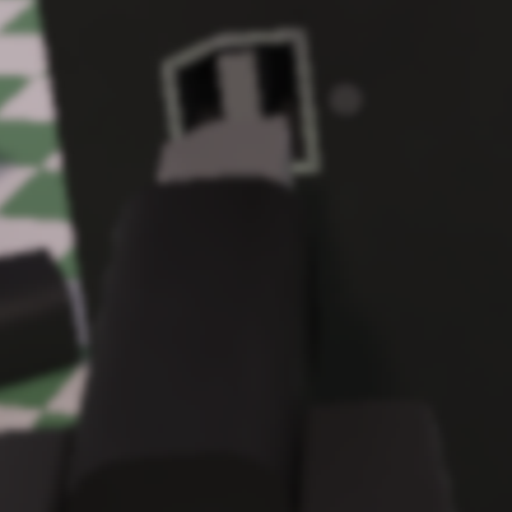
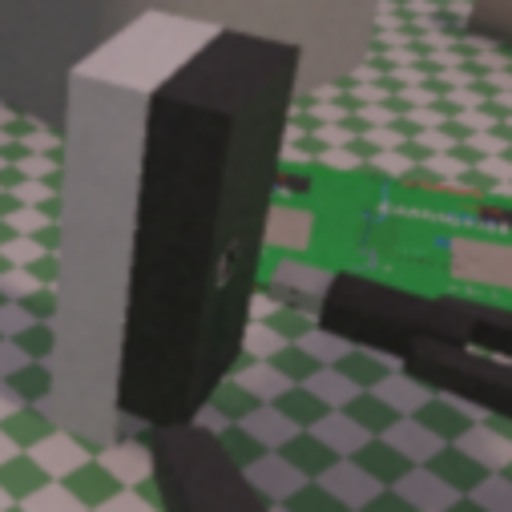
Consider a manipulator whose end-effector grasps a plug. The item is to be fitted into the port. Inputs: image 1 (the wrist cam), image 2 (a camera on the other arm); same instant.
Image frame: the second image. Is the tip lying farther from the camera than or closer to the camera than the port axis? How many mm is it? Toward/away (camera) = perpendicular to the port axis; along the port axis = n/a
0.0 mm
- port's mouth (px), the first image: [240, 106]
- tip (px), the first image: [231, 181]
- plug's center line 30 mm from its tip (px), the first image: [200, 450]
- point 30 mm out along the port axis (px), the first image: [213, 339]
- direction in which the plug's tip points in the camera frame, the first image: [-0.01, -0.39, 0.92]
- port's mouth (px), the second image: [226, 264]
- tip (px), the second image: [273, 280]
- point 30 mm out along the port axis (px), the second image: [361, 310]
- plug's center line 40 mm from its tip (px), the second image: [465, 345]
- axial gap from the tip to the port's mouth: 10.9 mm
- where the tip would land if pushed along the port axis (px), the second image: [226, 264]
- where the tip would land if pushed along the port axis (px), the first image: [240, 106]
